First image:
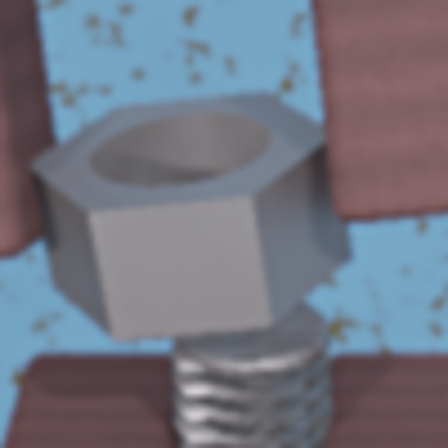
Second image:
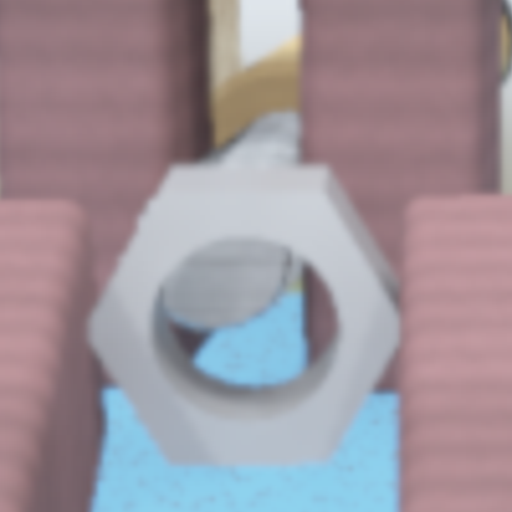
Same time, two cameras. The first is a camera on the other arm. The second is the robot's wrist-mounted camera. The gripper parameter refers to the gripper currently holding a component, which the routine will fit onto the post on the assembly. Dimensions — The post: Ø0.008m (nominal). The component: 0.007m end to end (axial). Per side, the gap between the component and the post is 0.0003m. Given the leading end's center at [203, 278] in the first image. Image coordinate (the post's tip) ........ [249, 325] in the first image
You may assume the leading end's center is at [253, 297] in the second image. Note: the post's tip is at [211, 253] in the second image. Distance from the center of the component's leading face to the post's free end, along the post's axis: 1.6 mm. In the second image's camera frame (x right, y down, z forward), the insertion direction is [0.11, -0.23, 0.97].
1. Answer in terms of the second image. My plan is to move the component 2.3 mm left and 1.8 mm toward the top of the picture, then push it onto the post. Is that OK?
Not yet. Tilt the component's tail end 6° left, pivoting on its leading end. Then make that move, and guide it straight on.
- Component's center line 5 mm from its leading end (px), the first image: [187, 183]
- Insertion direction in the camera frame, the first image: [0.00, 0.83, 0.55]
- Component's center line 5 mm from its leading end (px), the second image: [247, 321]
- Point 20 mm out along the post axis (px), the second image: [125, 336]
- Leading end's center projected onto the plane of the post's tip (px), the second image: [259, 291]
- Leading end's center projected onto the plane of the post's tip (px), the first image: [205, 307]
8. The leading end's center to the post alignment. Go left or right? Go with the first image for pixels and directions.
Right
